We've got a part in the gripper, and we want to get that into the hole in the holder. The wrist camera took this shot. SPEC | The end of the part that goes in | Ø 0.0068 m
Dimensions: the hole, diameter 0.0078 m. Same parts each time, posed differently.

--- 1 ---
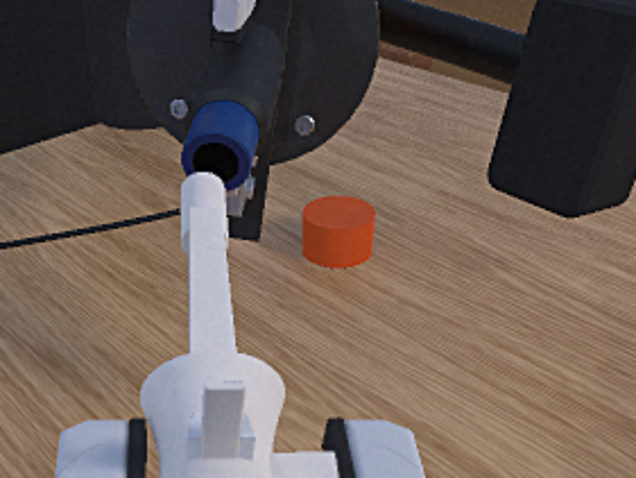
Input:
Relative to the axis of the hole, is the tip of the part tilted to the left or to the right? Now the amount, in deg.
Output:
13 deg left

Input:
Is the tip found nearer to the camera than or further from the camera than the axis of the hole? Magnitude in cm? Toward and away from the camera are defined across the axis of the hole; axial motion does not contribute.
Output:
0.32 cm nearer
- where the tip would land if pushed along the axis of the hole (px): (215, 146)

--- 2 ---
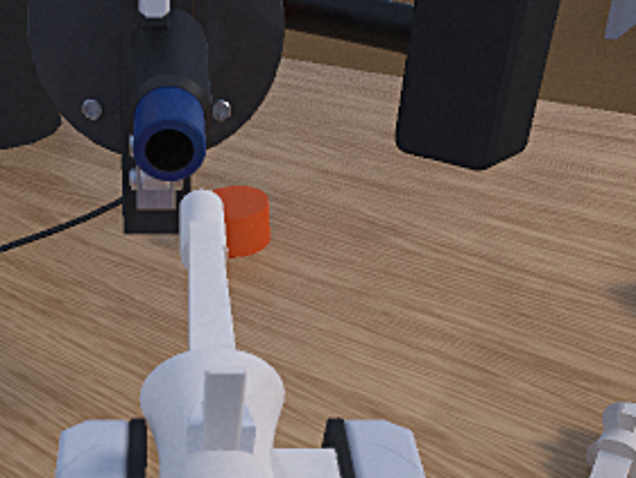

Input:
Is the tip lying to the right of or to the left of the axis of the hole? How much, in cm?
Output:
0.47 cm right

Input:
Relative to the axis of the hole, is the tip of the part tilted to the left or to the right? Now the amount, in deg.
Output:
0 deg

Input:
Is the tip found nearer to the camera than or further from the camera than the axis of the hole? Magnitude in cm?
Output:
0.38 cm further
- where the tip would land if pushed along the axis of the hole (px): (199, 170)

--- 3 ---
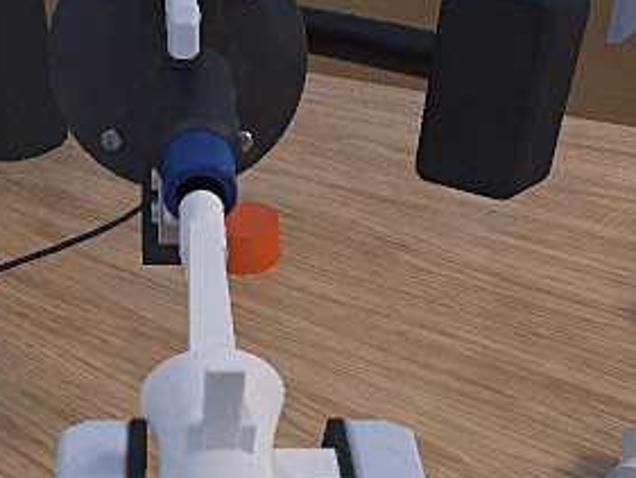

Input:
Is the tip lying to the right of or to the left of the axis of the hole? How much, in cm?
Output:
0.00 cm

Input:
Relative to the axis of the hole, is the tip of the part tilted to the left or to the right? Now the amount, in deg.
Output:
0 deg

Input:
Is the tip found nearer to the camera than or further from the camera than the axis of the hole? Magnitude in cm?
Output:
0.00 cm
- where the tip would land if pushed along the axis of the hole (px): (200, 196)

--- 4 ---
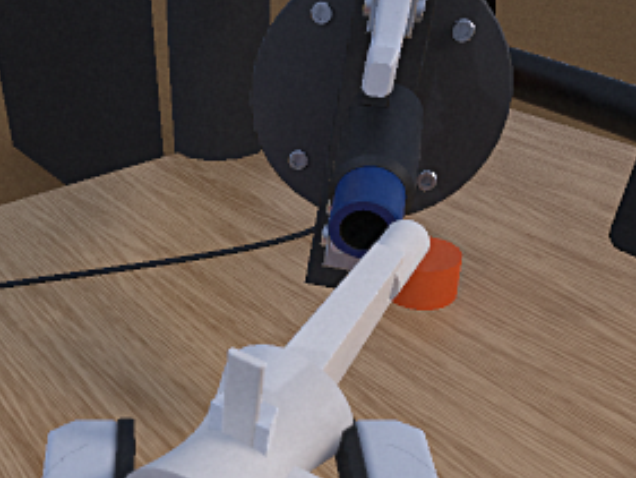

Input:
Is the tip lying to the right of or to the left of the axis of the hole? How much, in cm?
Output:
0.70 cm right

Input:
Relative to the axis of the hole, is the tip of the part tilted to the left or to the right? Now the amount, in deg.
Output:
17 deg right

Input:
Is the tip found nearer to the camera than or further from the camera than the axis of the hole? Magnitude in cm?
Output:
0.53 cm nearer
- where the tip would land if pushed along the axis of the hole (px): (412, 208)

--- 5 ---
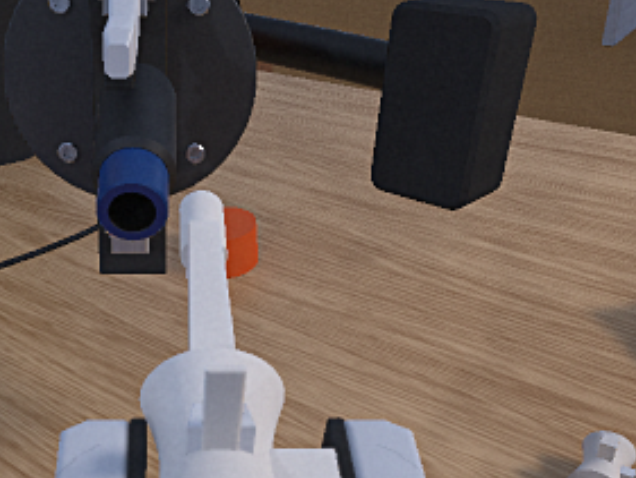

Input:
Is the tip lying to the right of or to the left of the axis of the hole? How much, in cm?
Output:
1.11 cm right

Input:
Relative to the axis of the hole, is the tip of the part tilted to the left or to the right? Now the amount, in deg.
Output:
0 deg

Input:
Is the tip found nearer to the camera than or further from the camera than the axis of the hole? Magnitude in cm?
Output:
0.46 cm nearer
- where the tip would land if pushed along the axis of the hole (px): (200, 189)

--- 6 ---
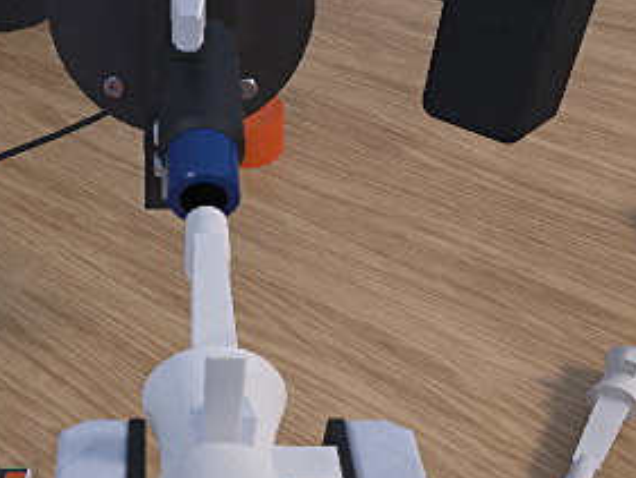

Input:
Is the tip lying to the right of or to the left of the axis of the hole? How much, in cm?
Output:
0.02 cm right

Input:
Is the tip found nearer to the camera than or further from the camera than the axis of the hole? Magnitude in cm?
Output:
0.02 cm further
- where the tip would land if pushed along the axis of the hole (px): (205, 200)

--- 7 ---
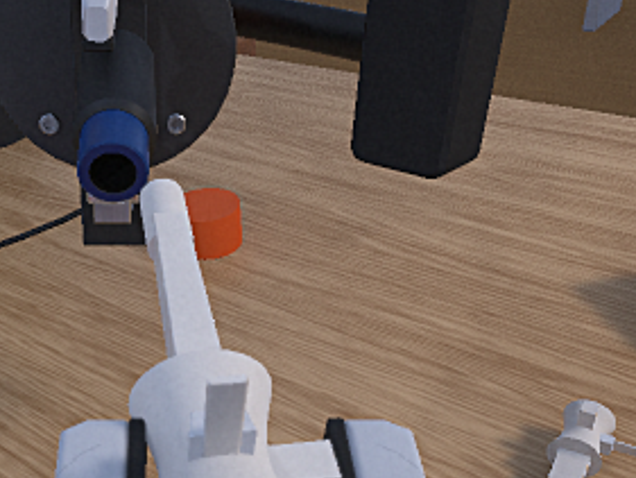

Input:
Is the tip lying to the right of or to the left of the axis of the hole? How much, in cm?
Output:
0.77 cm right

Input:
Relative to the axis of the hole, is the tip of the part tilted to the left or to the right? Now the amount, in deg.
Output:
6 deg left

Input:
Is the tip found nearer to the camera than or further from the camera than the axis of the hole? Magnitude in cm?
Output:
0.36 cm nearer
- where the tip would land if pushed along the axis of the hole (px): (159, 155)

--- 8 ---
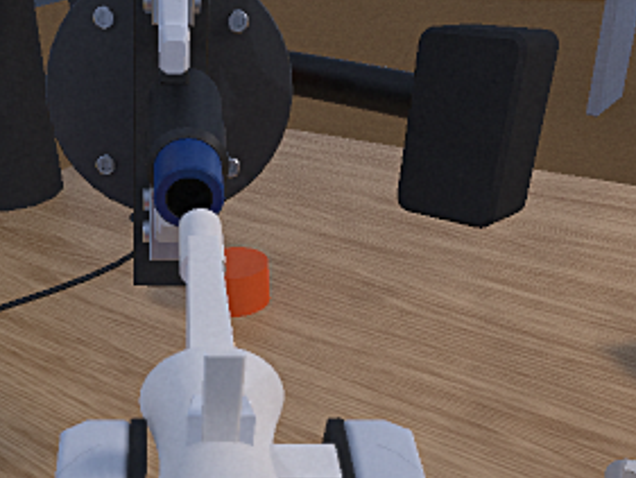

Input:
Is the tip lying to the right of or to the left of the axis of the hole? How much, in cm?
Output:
0.15 cm right

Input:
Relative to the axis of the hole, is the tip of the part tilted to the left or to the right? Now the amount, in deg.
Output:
0 deg

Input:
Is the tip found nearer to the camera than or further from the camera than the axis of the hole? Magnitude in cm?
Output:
0.01 cm further
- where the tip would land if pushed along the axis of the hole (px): (198, 199)
